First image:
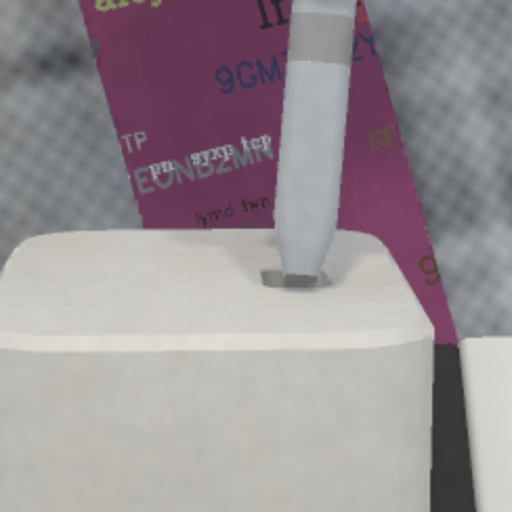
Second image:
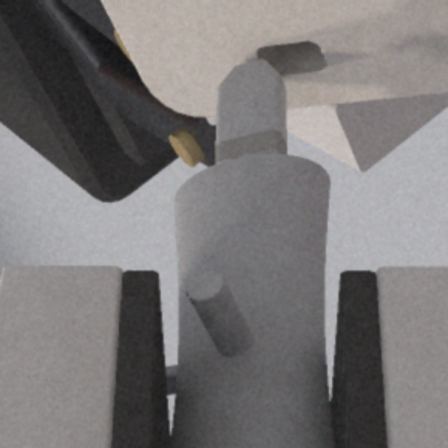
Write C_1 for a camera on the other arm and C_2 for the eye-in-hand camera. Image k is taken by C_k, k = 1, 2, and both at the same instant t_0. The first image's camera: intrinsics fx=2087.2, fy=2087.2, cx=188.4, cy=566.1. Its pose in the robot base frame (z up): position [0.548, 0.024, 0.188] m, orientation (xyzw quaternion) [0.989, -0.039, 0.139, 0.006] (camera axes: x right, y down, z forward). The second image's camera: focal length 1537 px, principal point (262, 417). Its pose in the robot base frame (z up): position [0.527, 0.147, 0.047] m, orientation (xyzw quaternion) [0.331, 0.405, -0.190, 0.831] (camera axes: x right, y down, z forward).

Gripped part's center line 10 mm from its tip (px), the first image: (319, 64)
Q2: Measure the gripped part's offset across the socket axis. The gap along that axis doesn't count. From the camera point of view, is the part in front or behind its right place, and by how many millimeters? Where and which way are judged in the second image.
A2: Behind, 2.3 mm
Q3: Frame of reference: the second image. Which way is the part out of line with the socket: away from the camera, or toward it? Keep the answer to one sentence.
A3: It is out of line away from the camera.
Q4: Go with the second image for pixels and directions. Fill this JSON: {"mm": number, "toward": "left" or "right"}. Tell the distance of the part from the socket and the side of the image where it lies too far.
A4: {"mm": 2.8, "toward": "left"}
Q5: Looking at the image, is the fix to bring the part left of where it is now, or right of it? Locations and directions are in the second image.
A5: The fix is to bring it right.
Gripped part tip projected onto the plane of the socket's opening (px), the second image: (253, 64)
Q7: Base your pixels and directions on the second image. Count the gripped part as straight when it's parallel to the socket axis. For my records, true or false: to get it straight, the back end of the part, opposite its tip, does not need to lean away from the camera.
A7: False
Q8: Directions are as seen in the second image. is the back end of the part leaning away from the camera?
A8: no
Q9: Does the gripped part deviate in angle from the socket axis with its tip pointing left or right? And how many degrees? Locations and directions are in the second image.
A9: Left, 15°
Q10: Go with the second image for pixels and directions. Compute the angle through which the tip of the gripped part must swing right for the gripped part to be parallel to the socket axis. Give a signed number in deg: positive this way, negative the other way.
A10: 15
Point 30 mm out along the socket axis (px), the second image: (181, 326)
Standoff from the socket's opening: 0.5 mm
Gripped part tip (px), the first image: (300, 278)
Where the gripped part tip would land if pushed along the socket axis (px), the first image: (300, 289)
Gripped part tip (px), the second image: (251, 69)
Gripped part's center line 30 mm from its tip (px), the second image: (251, 344)
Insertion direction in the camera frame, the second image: [0.28, -0.78, 0.56]
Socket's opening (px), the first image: (295, 277)
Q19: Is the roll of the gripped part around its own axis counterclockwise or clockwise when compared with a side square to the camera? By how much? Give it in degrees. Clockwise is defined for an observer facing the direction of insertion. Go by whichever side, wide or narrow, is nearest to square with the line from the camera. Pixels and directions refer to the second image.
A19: Counterclockwise, 18°
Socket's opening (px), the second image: (291, 59)
